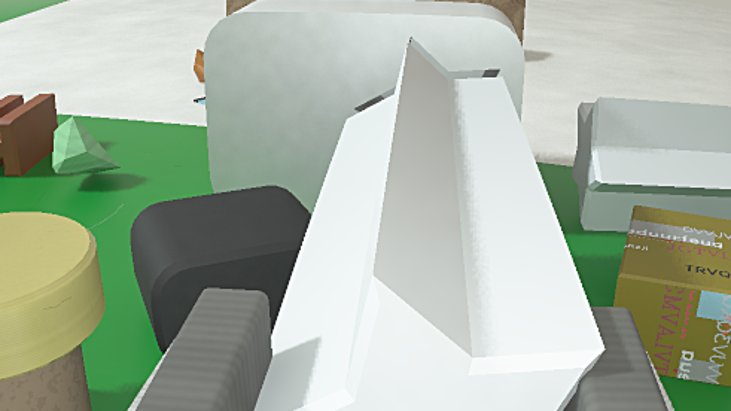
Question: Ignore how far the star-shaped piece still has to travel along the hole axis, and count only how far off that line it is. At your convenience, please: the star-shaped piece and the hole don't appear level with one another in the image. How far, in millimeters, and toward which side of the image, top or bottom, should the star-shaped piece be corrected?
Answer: Toward the bottom, 1.5 mm
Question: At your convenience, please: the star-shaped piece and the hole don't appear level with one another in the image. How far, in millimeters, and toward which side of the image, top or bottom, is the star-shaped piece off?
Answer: Toward the top, 1.5 mm
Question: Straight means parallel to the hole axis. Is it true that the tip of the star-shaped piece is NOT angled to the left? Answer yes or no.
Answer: no
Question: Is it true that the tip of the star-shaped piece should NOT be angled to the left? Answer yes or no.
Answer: yes
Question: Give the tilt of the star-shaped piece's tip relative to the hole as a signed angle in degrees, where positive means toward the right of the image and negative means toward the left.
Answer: -1.8°
